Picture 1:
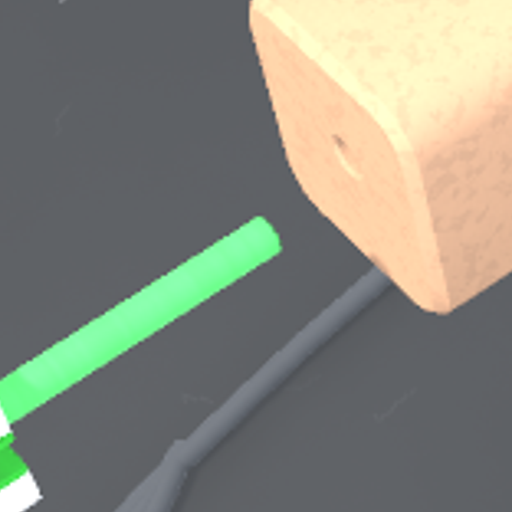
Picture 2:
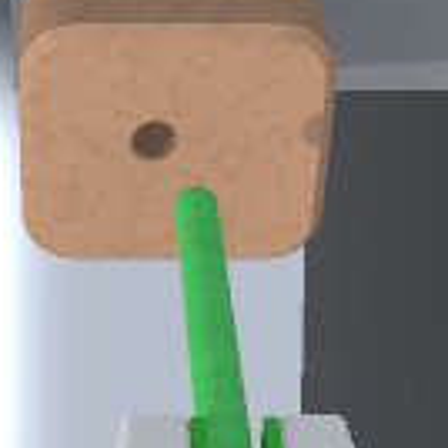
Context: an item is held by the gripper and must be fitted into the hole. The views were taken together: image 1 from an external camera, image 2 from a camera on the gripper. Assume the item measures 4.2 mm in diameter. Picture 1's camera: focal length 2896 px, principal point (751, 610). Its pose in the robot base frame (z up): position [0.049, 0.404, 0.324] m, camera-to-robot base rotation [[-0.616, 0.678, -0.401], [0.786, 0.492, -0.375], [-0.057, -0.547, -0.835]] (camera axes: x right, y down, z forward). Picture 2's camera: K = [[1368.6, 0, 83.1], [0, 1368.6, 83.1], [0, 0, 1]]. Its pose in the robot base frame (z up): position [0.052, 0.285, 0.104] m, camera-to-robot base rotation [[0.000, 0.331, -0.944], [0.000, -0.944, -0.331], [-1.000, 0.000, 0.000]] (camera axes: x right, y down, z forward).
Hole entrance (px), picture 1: (346, 157)
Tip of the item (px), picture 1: (271, 232)
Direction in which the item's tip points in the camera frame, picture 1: [0.76, -0.56, 0.32]
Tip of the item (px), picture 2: (195, 201)
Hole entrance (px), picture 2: (156, 143)
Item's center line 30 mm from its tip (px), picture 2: (222, 427)
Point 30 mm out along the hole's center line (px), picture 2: (171, 338)
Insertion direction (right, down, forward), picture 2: [0.00, -0.52, 0.86]
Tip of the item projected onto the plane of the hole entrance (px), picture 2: (188, 140)
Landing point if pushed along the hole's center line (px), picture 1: (353, 180)
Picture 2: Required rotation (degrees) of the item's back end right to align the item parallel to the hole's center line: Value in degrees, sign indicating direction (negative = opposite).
0
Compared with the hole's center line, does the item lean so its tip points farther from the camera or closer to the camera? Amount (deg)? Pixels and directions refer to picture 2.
0 degrees
